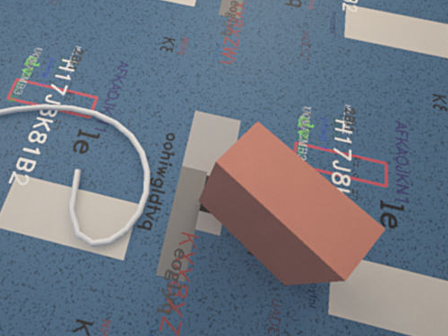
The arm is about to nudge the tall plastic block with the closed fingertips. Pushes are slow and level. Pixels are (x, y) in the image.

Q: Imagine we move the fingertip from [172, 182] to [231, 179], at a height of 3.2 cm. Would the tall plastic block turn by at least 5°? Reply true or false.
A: true
